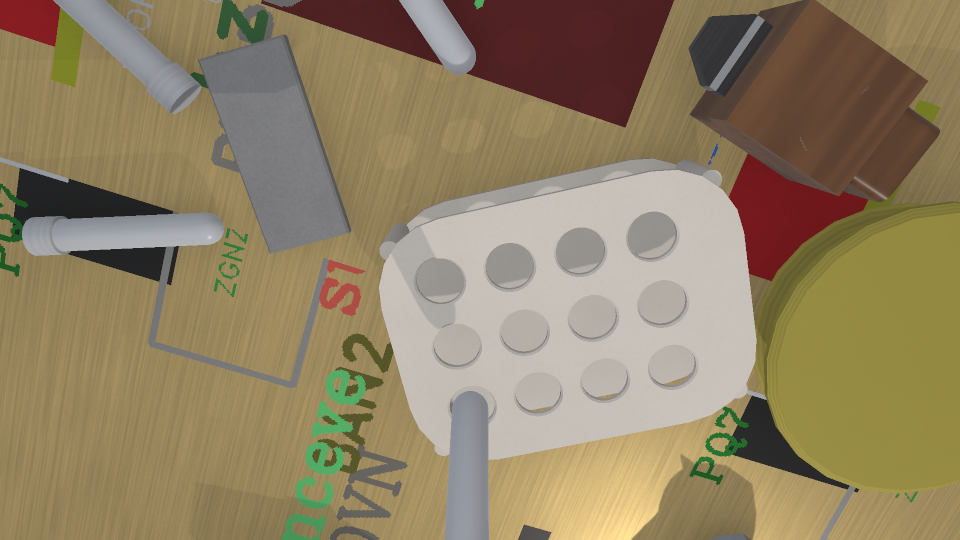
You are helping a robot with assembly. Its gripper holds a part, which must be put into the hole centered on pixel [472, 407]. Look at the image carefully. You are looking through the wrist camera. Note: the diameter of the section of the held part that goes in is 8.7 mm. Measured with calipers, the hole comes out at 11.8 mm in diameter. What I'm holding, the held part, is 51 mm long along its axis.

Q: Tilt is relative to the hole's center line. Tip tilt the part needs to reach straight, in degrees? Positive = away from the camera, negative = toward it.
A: +20°

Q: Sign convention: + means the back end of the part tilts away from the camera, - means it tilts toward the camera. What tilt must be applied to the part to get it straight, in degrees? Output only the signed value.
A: -20

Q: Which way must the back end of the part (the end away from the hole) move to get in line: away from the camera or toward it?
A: Toward it

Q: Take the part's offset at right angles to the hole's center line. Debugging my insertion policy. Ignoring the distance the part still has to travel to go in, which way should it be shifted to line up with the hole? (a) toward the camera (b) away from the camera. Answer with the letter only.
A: b
